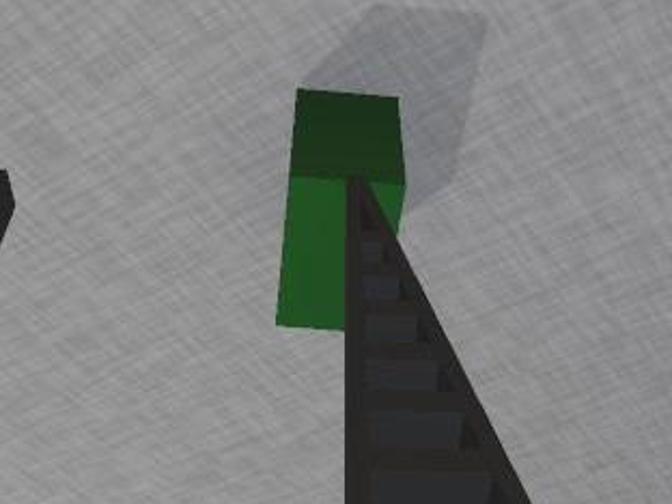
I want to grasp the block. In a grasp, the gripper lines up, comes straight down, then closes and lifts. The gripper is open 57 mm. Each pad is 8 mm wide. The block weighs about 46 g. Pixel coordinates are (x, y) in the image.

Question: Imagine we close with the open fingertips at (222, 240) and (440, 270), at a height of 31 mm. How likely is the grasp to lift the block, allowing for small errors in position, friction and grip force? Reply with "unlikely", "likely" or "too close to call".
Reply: too close to call
